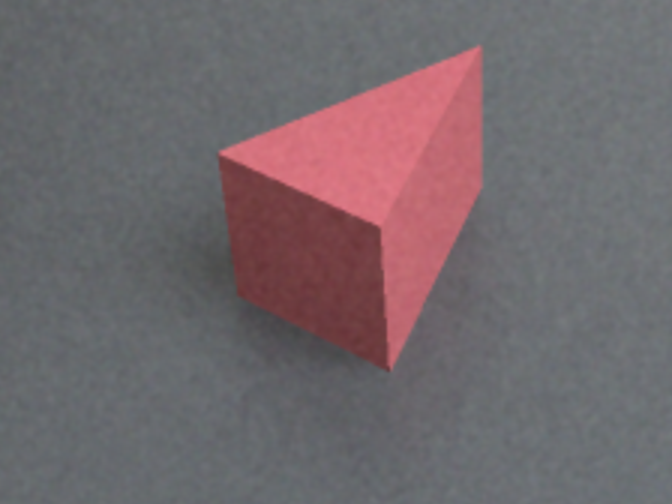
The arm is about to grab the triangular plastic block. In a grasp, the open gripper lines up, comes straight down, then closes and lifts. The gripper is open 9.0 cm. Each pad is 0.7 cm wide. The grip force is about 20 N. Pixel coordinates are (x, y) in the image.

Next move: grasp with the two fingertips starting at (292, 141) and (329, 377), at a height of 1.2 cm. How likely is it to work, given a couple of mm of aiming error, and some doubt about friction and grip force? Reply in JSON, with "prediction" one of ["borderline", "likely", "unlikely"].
{"prediction": "borderline"}
